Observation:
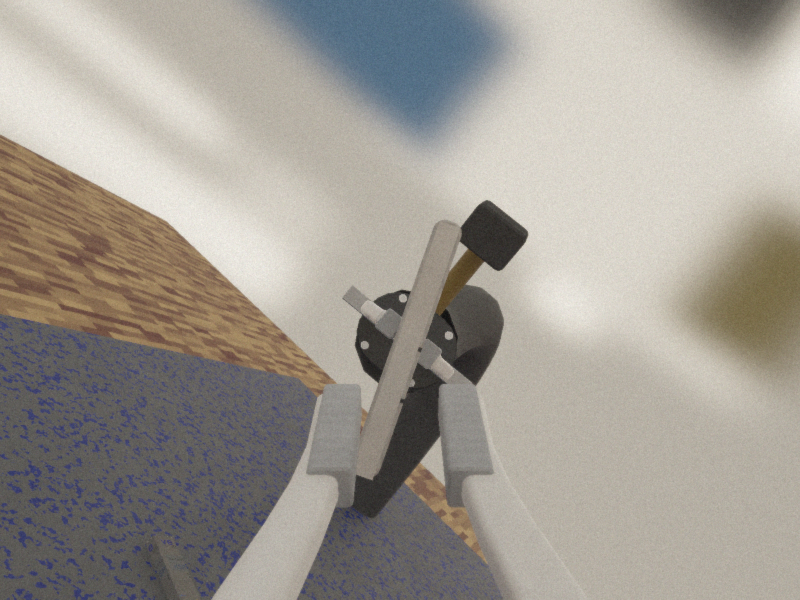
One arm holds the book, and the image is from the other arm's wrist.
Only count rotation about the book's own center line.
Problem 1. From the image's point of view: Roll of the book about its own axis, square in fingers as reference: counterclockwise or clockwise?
Counterclockwise
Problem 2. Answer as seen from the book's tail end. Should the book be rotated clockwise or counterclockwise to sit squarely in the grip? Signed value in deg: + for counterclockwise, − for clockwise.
20
